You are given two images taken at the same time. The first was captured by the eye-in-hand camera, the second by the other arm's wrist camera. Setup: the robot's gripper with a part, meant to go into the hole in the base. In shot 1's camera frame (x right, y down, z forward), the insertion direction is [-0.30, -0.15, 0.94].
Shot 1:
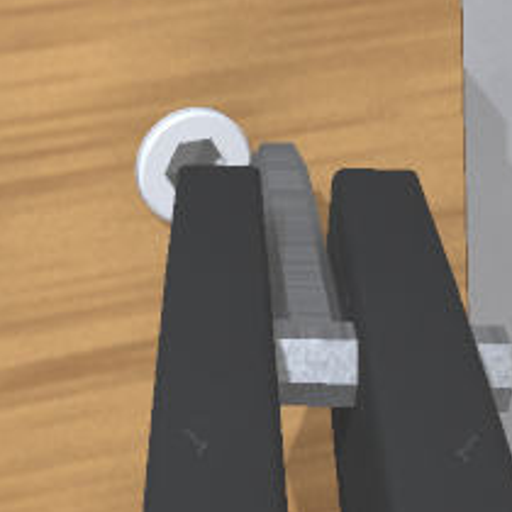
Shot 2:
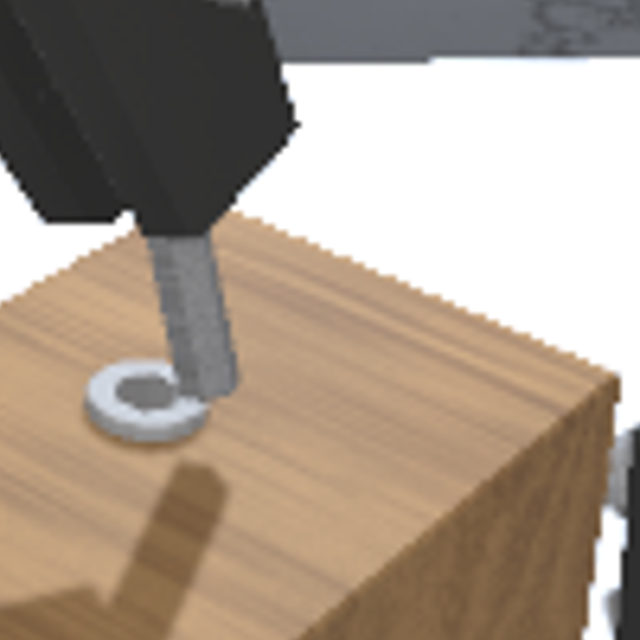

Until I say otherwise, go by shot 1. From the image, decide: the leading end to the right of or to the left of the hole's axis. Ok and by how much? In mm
right, 7 mm
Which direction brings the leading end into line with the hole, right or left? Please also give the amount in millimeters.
left, 7 mm
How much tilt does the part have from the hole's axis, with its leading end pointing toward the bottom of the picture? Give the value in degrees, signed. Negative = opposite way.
-1.3
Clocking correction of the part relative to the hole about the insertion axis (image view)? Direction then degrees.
CCW 4.1 deg
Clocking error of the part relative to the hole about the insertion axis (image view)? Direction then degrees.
CW 4.1 deg
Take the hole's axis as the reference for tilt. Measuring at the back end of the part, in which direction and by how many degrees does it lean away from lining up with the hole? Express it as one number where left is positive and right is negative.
+18.2°
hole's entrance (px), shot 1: (197, 169)
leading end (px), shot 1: (276, 167)
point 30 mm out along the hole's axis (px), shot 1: (317, 285)
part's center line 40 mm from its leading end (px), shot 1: (310, 355)
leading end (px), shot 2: (210, 390)
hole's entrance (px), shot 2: (147, 392)
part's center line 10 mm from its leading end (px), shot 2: (189, 290)
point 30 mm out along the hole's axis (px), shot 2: (165, 111)
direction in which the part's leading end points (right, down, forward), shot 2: [0.21, 0.97, 0.12]
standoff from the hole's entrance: 3 mm
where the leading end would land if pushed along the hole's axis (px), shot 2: (208, 421)
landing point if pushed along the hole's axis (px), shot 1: (264, 156)
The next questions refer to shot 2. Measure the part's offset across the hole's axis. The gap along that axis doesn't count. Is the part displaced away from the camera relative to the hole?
No
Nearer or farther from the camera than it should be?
nearer
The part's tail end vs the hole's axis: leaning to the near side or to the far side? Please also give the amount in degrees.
far side, 10.5°
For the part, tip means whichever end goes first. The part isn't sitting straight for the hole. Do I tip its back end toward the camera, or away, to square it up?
Toward
